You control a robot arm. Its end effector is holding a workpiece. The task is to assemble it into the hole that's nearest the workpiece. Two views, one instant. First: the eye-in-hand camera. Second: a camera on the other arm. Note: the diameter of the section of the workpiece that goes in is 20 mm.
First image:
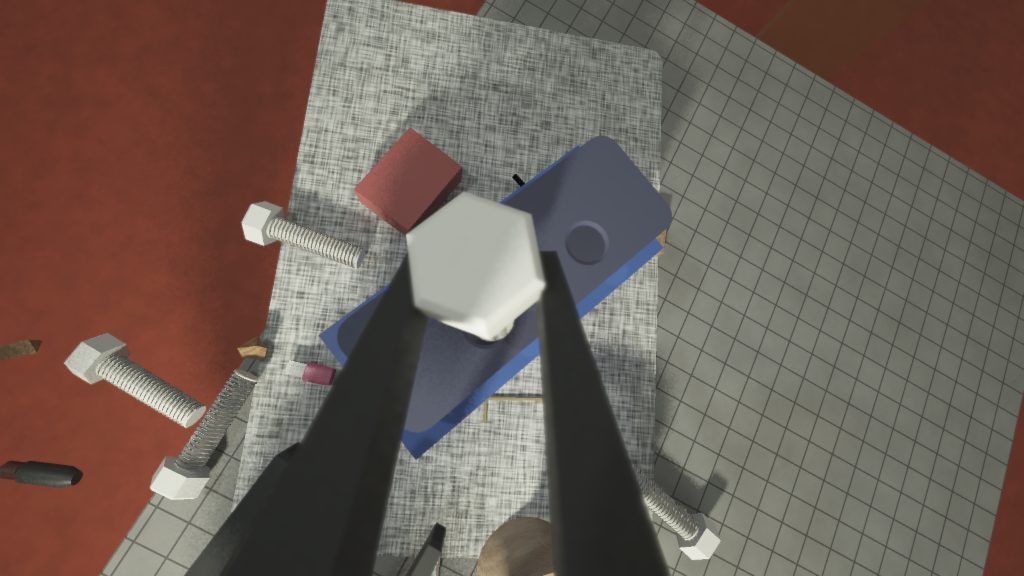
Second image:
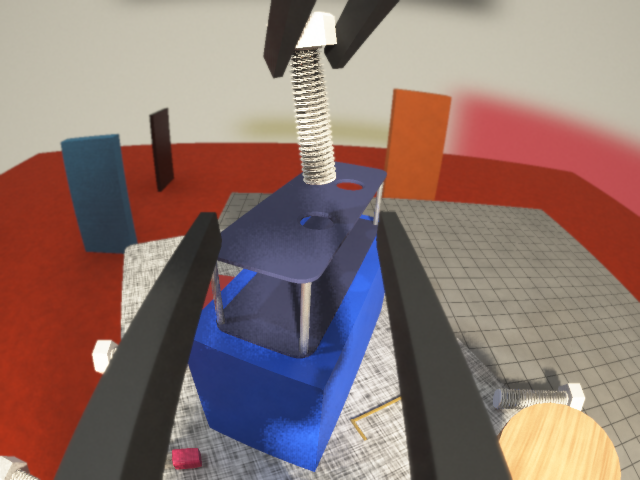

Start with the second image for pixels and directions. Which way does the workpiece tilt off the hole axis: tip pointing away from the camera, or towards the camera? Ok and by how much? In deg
1 degree away
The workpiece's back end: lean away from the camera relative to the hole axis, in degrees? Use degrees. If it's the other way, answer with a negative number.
-1
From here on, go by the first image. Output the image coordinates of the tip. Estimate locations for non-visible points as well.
(491, 319)
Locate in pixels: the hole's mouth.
(485, 324)
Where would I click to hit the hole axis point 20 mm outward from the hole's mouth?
(489, 320)
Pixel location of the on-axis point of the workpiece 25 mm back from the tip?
(489, 309)
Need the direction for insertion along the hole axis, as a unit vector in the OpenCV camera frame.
[-0.15, 0.17, 0.97]
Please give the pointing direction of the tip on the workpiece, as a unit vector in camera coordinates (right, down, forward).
[0.00, 0.23, 0.97]
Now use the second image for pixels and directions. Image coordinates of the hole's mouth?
(317, 220)
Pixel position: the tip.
(319, 179)
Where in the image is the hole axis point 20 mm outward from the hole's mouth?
(318, 190)
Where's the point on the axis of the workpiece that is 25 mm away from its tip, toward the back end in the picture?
(315, 138)
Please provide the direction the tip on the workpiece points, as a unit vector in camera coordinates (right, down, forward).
[0.11, 0.85, 0.51]
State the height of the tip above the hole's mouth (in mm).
27.3
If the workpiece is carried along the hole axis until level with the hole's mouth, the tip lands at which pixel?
(317, 220)
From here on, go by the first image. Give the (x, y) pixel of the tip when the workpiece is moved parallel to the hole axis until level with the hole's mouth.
(486, 324)
